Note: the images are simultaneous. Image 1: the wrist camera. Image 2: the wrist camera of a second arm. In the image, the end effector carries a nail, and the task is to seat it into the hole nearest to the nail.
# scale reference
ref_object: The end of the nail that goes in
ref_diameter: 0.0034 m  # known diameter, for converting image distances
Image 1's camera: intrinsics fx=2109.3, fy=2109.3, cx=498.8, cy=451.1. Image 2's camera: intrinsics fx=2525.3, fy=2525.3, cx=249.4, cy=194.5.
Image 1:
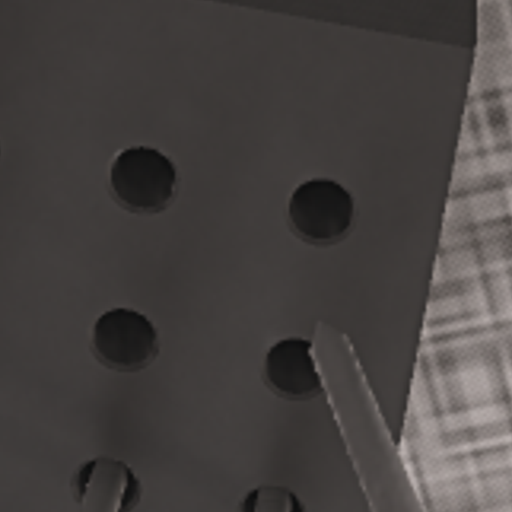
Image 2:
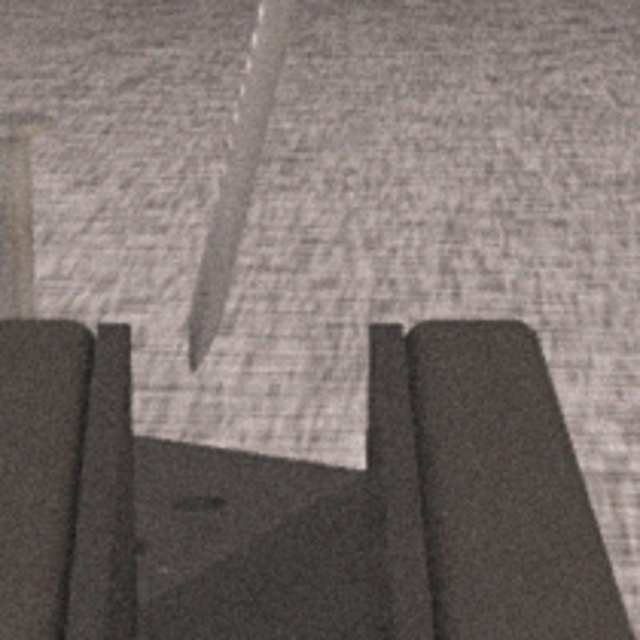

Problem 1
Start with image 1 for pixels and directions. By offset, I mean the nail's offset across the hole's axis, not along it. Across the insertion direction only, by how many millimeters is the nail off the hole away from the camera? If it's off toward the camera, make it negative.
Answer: +3.8 mm
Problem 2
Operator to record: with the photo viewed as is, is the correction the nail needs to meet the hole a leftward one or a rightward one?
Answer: Leftward
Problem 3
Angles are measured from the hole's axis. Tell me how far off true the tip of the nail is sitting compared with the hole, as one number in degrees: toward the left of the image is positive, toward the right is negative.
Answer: 14°
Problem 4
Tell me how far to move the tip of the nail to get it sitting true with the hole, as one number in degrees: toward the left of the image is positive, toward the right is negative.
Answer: -14°
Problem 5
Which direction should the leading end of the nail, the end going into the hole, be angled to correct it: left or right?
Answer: right
